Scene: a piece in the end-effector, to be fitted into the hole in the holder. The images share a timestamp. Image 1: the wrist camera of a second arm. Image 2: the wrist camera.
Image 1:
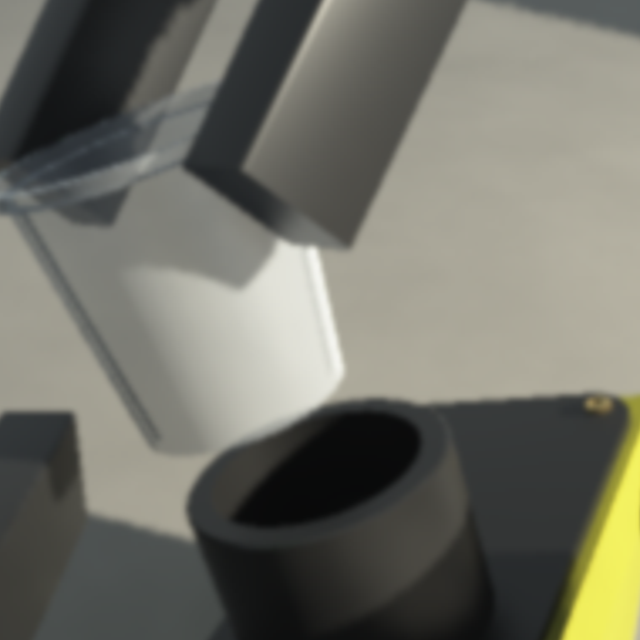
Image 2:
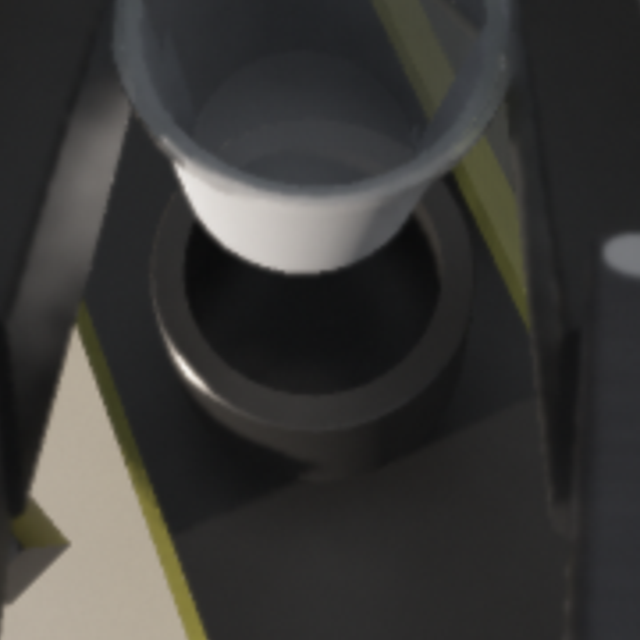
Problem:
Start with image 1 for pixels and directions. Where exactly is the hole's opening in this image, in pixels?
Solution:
(315, 465)

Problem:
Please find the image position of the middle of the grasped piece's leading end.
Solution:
(243, 402)

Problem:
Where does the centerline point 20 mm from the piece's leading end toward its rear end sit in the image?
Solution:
(183, 251)

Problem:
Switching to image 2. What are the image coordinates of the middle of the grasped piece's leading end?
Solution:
(302, 156)

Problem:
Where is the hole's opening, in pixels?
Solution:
(312, 267)

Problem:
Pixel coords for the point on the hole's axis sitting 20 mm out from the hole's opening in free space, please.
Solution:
(306, 204)

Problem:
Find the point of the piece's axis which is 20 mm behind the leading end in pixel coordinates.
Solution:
(308, 79)

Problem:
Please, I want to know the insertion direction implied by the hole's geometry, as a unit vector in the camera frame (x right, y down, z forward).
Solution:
[0.06, 0.45, 0.89]

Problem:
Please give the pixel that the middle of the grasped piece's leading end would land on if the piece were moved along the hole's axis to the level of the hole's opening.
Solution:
(306, 201)

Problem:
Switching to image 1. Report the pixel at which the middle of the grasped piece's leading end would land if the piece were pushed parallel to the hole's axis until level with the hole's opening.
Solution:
(277, 497)

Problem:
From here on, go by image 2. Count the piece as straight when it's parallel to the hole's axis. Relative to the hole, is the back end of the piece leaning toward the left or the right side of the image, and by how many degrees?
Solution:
Toward the right side, 4 degrees

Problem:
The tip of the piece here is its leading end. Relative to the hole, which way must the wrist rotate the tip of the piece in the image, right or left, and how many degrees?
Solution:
Right, 4 degrees

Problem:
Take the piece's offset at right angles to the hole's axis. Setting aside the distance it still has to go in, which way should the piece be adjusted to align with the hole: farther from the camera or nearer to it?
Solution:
Nearer

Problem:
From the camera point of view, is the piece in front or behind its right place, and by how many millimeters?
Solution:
Behind, 7.6 mm

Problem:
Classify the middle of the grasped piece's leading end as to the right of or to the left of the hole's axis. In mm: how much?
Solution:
0.0 mm
